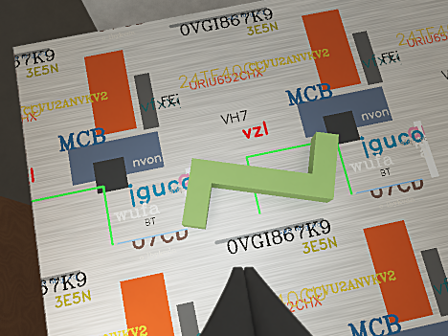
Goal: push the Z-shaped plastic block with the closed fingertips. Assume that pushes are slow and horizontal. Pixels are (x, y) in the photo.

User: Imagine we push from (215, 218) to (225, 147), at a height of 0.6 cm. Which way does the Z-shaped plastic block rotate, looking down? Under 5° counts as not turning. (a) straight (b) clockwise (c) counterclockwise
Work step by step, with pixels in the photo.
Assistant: In the photo, it goes mostly up.
The center of mass is at (260, 180).
The push's line passes left of the center of mass.
Pushing up, left of the center of mass, turns it clockwise.
Answer: b
